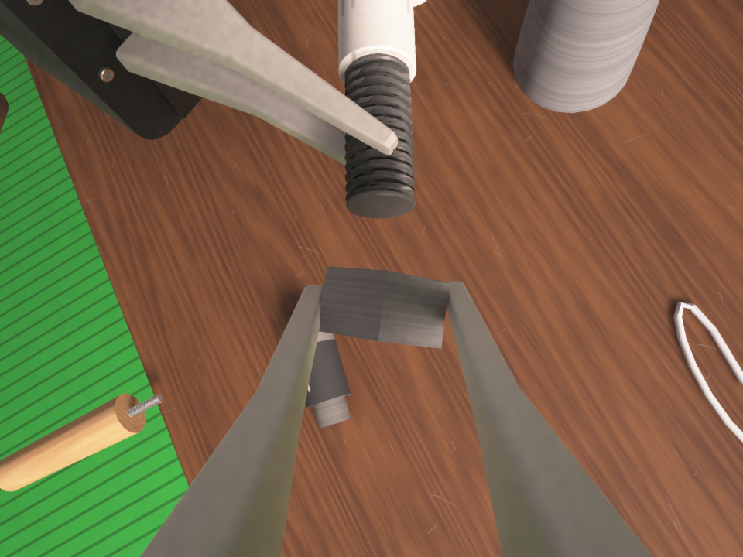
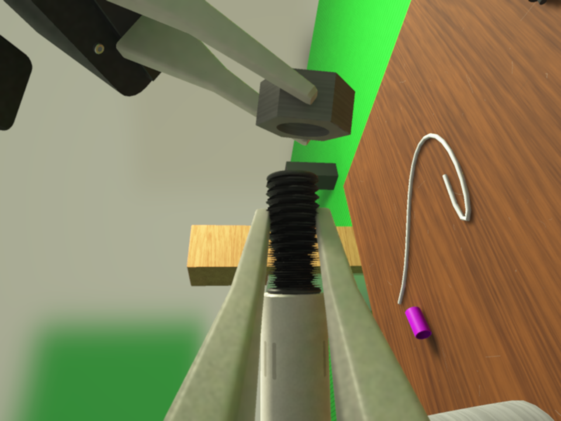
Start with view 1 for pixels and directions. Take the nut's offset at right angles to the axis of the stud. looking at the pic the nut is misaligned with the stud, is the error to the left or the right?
to the right
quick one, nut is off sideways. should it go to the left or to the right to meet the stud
to the left
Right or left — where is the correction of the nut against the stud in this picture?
Left
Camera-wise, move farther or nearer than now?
Nearer
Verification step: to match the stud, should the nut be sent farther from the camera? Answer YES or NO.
NO
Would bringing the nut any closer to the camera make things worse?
No
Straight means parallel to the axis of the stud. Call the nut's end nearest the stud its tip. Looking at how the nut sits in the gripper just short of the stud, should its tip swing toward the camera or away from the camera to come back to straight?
Its tip should swing 7° away from the camera.
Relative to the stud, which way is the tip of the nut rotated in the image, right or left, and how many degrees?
Right, 9 degrees
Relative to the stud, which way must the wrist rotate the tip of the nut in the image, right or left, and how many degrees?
Left, 9 degrees
